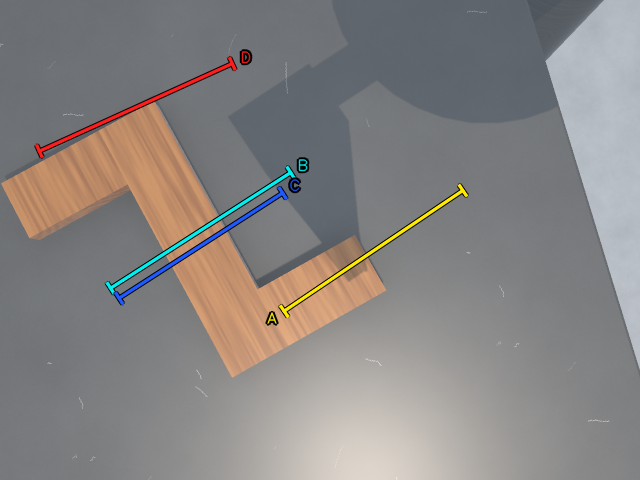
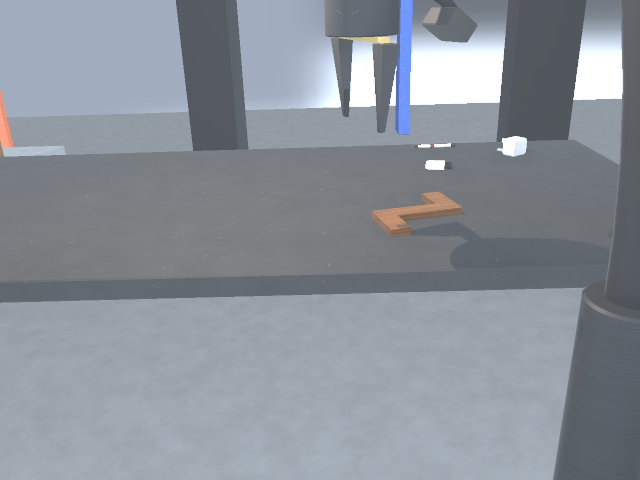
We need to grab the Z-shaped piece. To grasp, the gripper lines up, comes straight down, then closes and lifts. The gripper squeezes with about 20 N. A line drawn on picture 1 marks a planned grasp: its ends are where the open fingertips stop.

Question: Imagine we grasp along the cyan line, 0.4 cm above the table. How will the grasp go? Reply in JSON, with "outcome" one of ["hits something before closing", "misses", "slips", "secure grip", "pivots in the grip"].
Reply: {"outcome": "secure grip"}
